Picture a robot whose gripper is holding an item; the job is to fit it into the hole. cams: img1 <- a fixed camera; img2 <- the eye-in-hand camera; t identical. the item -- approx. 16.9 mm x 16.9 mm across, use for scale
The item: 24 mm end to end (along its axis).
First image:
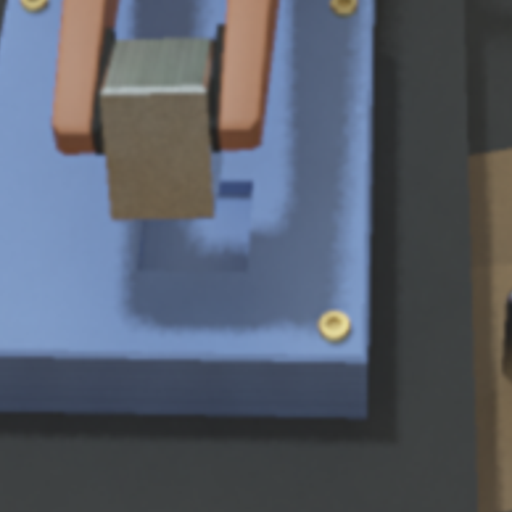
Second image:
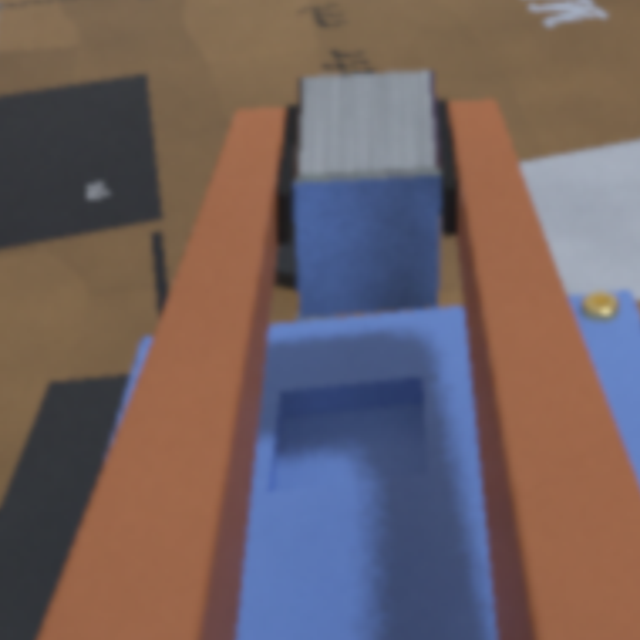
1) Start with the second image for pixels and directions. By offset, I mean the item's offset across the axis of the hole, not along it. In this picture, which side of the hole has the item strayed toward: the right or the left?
It has strayed toward the right.
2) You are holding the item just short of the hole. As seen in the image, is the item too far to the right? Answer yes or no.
Yes
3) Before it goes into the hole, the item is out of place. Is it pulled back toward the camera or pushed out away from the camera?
Pushed out
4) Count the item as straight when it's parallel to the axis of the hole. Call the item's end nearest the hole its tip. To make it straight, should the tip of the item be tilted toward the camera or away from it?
The tip should be tilted 21° toward the camera.
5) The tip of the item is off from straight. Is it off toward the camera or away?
away
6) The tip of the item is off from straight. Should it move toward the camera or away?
toward
